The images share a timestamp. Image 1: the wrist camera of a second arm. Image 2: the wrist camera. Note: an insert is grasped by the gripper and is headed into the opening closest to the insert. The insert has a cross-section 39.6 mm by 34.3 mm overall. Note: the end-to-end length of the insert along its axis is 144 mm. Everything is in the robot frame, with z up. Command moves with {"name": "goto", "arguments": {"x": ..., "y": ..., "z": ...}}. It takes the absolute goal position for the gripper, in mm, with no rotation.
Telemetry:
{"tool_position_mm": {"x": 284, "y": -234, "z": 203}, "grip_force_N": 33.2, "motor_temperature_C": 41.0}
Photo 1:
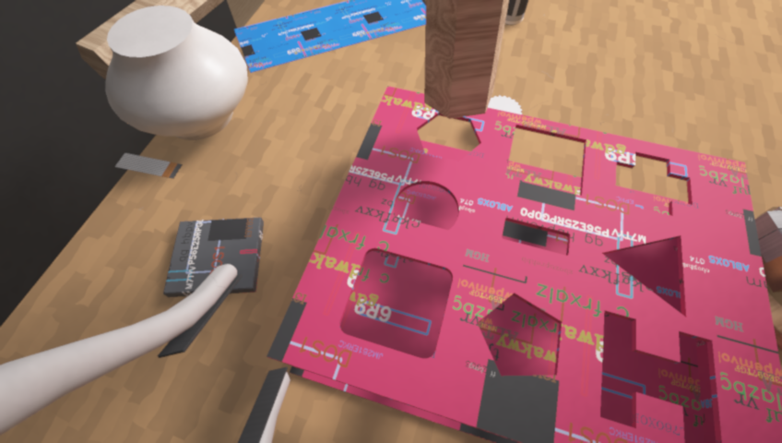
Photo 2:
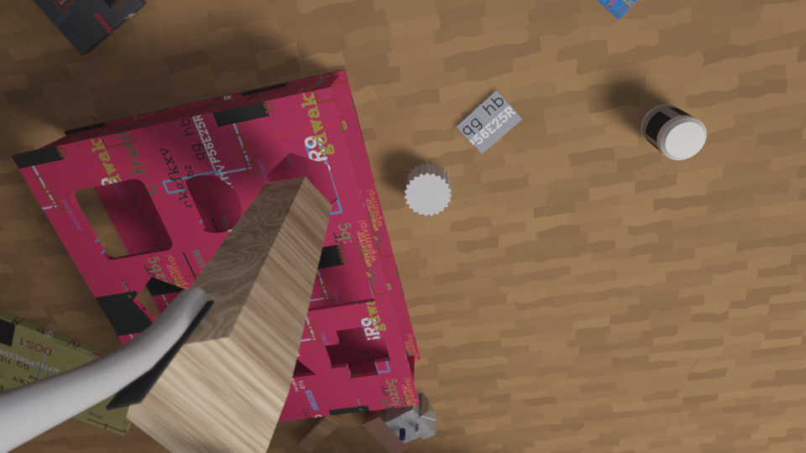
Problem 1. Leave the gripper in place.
{"name": "goto", "arguments": {"x": 284, "y": -234, "z": 203}}
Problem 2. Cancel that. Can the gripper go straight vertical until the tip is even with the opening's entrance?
{"name": "goto", "arguments": {"x": 284, "y": -234, "z": 174}}
